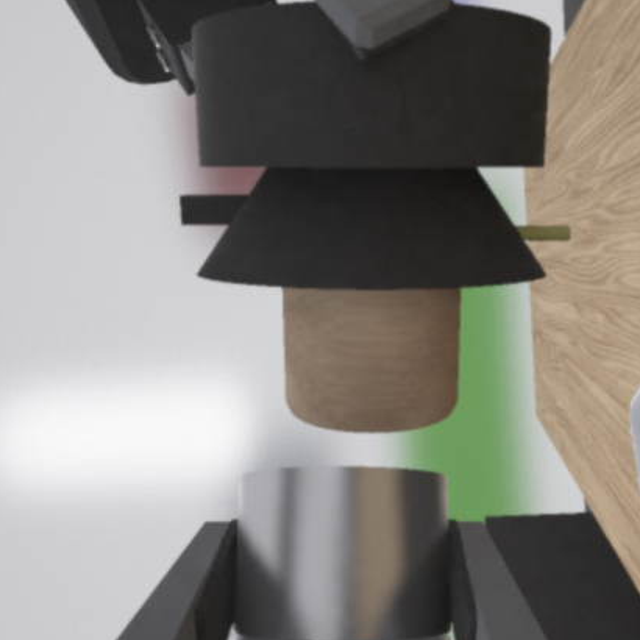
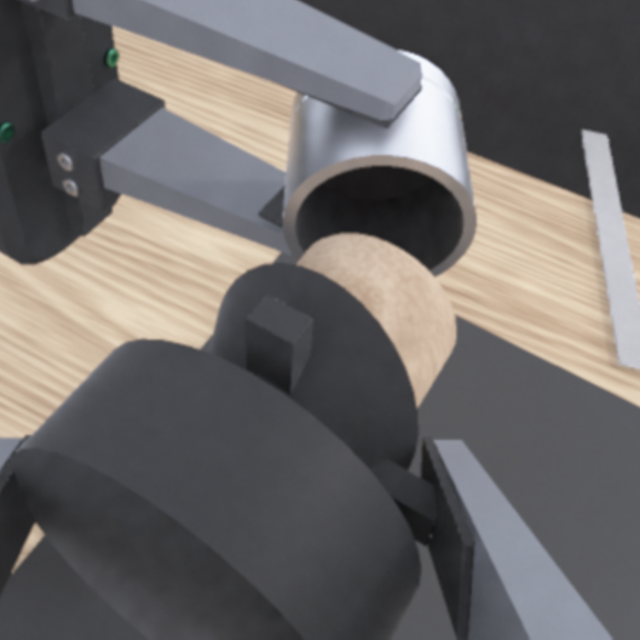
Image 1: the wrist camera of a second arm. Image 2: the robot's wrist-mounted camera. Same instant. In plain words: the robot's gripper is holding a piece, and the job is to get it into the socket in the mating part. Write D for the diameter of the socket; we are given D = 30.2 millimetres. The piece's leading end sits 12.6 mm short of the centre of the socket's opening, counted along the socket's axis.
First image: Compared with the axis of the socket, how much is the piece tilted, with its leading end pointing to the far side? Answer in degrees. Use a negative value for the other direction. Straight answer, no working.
+29
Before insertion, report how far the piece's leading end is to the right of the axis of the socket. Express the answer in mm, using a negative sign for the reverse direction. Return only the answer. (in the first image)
+4.6
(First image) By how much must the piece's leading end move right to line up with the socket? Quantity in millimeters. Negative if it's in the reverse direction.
-4.6
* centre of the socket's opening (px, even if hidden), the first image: (344, 478)
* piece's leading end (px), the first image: (371, 405)
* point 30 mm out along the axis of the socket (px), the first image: (346, 310)
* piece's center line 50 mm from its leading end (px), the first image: (372, 103)
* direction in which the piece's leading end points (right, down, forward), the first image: [0.00, 0.97, 0.25]
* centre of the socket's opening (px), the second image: (378, 228)
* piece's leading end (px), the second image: (379, 299)
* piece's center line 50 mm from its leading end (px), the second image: (209, 535)
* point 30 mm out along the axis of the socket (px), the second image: (384, 367)
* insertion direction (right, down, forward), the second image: [0.06, -0.71, 0.70]
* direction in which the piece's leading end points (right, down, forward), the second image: [0.54, -0.59, 0.60]
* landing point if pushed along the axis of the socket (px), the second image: (377, 245)
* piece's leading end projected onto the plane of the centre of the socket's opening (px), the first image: (371, 478)
